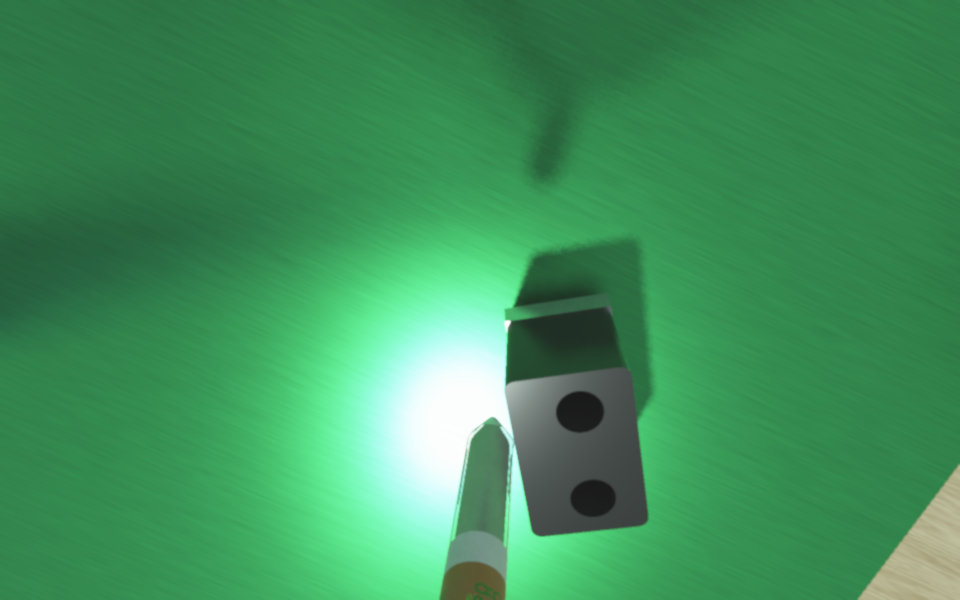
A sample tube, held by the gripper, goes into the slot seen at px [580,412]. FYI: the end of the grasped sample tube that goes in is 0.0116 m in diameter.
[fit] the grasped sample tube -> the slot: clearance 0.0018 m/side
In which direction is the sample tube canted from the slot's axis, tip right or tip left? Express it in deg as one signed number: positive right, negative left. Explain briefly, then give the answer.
Tip at (492, 420)
50 mm back along its center line: (476, 567)
If it were straight, that would be at (482, 564)
The difference has a component of 6.6 px left
At about 5.34 px/mm, that's 6.6 / 5.34 = 1.2 mm
Its rear end leans asin(1.2 / 50) = 1° that way, so its tip points right
Answer: 1
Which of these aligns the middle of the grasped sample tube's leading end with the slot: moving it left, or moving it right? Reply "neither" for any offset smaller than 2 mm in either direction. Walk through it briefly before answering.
Tip at (492, 420), slot at (580, 412)
Gap along the axis ≈ 35.5 mm
Pushed straight in, it lands at (497, 359)
Its miss has a component of 79.8 px left
Scale that way ≈ 3.23 px/mm
Offset = 79.8 / 3.23 = 24.7 mm
Answer: right
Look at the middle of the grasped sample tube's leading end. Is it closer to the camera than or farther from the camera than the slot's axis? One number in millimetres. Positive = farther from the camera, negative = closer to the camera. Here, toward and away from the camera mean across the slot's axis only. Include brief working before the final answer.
Tip at (492, 420), slot at (580, 412)
Gap along the axis ≈ 35.5 mm
Pushed straight in, it lands at (497, 359)
Its miss has a component of 56.6 px closer to the camera
Scale that way ≈ 2.85 px/mm
Offset = 56.6 / 2.85 = 19.9 mm
Answer: -19.9
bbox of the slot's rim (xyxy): [555, 390, 604, 432]
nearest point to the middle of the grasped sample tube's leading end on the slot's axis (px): (591, 482)
